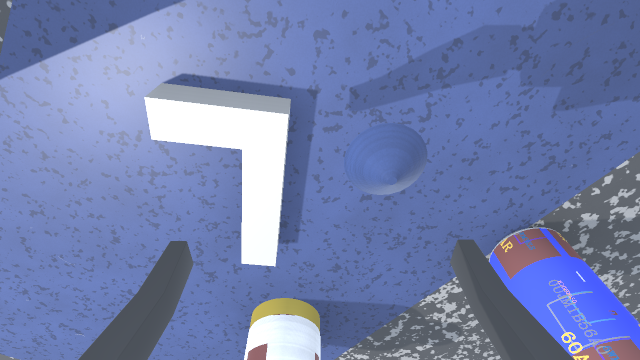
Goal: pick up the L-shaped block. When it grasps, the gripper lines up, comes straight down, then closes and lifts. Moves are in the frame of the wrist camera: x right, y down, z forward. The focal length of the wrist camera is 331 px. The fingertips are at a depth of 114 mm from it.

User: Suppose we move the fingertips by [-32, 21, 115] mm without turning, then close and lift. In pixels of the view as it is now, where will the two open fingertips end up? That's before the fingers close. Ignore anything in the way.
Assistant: [209, 246] and [340, 245]

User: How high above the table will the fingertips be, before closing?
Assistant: 9 mm

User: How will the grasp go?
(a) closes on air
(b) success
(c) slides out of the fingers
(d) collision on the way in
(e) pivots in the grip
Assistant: b
